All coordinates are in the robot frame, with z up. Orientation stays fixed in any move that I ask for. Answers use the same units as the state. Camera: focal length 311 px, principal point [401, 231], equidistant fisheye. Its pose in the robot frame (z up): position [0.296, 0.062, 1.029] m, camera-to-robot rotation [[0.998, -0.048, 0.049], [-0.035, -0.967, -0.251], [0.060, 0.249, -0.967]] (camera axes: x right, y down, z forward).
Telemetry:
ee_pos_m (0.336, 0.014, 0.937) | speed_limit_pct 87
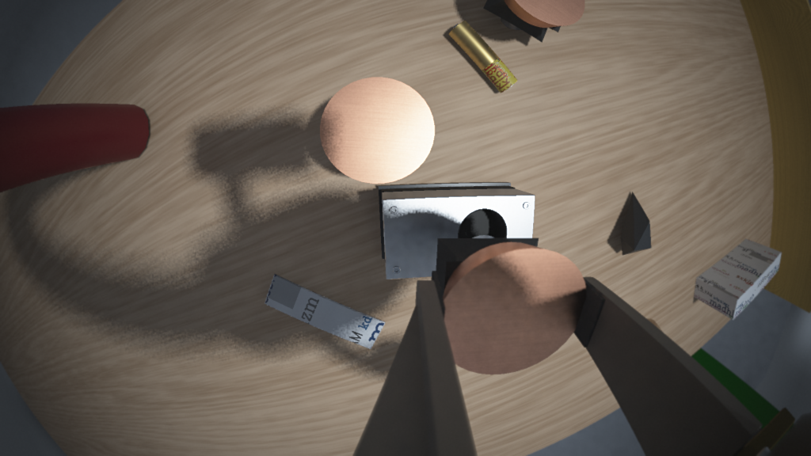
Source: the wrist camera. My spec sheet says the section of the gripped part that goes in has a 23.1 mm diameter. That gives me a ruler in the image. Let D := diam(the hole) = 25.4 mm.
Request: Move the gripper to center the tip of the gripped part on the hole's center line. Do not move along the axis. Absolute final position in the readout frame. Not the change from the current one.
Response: (0.344, 0.018, 0.937)

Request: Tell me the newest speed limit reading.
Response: 87%
